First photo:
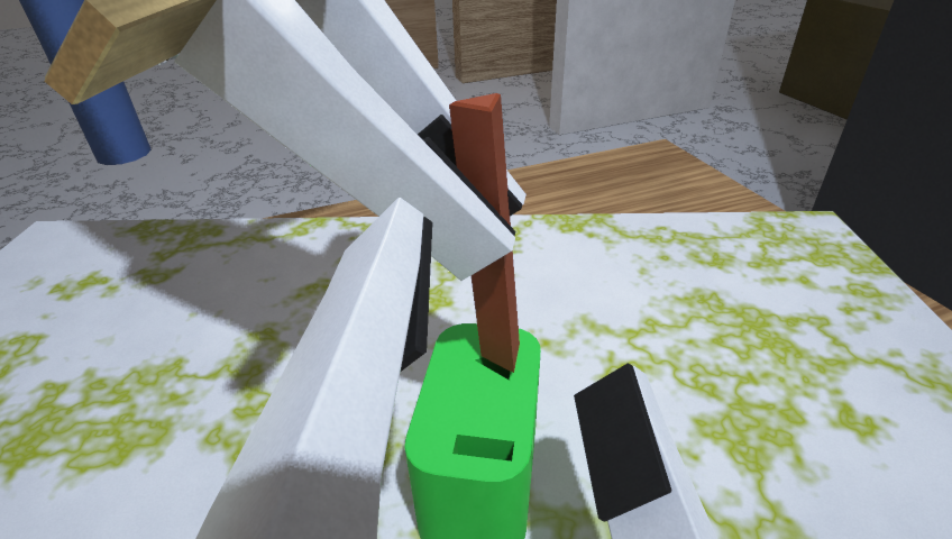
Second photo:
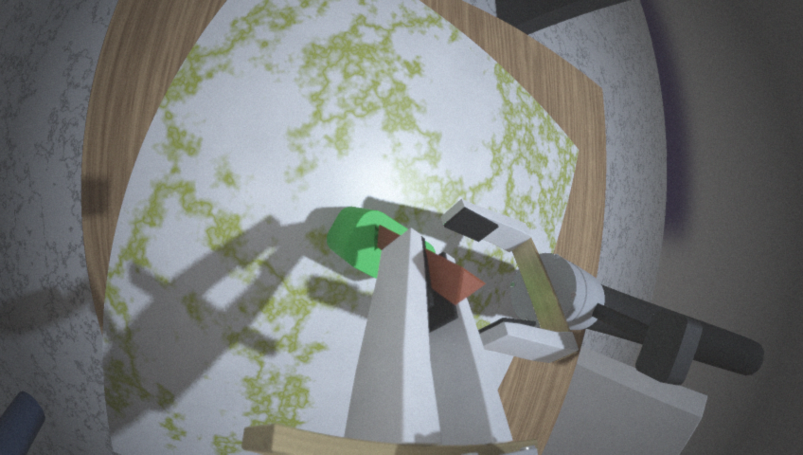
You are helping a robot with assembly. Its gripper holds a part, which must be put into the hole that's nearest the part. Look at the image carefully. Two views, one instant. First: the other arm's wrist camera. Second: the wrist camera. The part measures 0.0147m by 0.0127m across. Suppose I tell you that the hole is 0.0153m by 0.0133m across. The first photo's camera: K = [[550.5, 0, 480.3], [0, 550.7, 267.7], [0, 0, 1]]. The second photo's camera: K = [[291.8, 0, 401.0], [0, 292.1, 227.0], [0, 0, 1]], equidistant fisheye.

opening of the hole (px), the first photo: x=499, y=361
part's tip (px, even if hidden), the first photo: x=505, y=359
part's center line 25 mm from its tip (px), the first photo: x=499, y=301
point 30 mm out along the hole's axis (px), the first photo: x=499, y=295
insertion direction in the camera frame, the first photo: [0.02, 0.80, 0.59]
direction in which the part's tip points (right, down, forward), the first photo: [0.10, 0.83, 0.55]
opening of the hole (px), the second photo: x=381, y=238
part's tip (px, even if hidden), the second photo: x=384, y=235
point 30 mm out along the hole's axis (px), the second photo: x=403, y=246
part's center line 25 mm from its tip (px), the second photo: x=399, y=244
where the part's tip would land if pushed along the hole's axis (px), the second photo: x=383, y=235
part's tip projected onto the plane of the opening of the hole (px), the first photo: x=505, y=362
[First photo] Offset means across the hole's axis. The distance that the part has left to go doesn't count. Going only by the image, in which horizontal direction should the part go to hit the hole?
Leftward
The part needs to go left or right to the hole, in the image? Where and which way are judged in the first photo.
Left
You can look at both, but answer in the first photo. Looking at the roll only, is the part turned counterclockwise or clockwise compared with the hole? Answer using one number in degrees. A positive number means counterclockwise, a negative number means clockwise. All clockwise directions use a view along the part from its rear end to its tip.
-2
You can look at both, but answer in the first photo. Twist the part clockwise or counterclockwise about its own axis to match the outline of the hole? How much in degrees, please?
counterclockwise, 2°
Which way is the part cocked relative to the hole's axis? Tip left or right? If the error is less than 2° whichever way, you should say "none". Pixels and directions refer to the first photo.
right
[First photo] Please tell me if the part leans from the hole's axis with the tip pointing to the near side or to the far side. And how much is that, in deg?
near side, 3°
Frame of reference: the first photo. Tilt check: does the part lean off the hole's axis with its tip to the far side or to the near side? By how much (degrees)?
near side, 3°
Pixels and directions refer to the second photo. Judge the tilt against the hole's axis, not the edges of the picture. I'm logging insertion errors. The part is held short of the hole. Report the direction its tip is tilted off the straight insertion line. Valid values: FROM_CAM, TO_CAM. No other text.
FROM_CAM
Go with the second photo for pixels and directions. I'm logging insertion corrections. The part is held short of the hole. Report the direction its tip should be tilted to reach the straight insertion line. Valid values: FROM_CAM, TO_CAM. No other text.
TO_CAM
